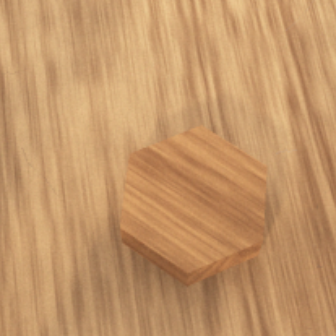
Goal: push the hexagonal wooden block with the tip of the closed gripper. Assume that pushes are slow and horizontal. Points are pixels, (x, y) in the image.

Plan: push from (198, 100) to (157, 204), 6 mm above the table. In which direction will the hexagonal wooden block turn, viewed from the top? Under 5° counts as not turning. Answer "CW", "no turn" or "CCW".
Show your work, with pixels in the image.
In the image, it goes mostly down.
The center of mass is at (194, 204).
The push's line passes left of the center of mass.
Pushing down, left of the center of mass, turns it counterclockwise.
Answer: CCW
